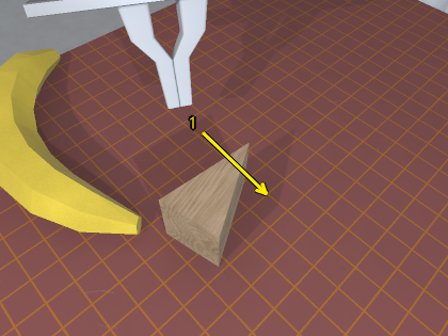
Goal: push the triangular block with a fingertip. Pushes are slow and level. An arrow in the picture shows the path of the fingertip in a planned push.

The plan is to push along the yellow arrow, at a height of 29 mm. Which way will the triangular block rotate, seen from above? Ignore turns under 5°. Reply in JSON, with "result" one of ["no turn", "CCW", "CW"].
{"result": "CW"}
